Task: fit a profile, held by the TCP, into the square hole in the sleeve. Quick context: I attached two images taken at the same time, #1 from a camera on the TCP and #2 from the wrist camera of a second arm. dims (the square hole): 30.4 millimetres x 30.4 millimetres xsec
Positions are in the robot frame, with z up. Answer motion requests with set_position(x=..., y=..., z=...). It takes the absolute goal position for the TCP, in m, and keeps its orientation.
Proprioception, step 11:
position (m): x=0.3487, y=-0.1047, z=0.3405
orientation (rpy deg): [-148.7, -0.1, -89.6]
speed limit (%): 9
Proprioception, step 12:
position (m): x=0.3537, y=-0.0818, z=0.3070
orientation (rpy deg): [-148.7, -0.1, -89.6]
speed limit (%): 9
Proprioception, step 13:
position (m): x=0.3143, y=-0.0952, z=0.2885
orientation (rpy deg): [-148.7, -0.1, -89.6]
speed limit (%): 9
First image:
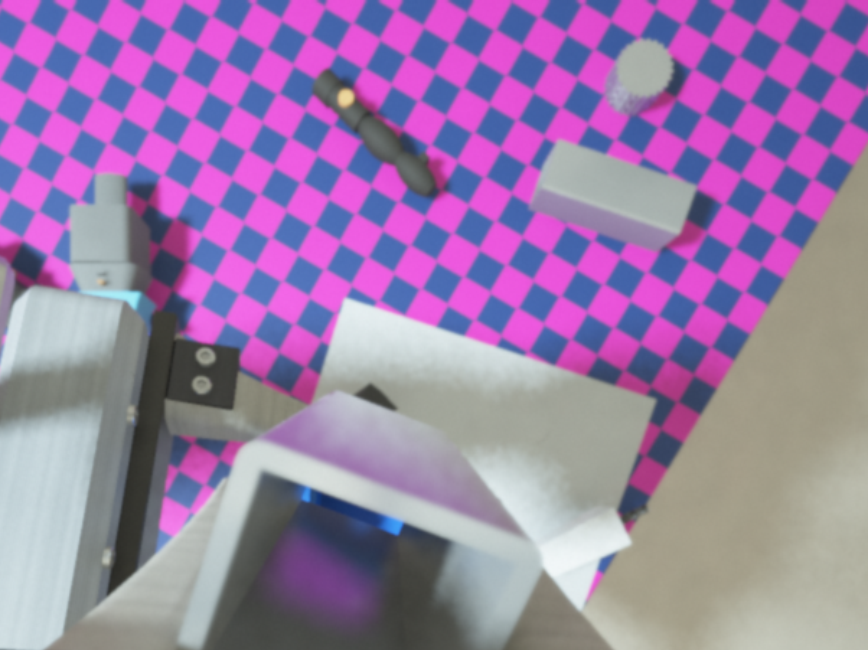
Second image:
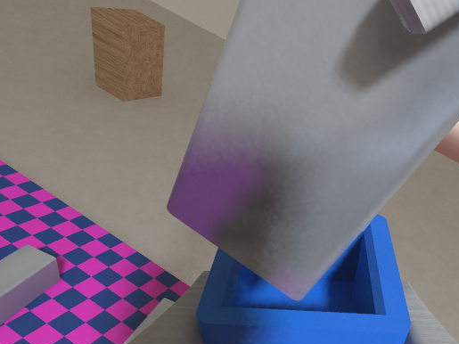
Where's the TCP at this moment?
x=0.3143, y=-0.0952, z=0.2885

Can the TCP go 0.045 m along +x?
set_position(x=0.3593, y=-0.0952, z=0.2885)
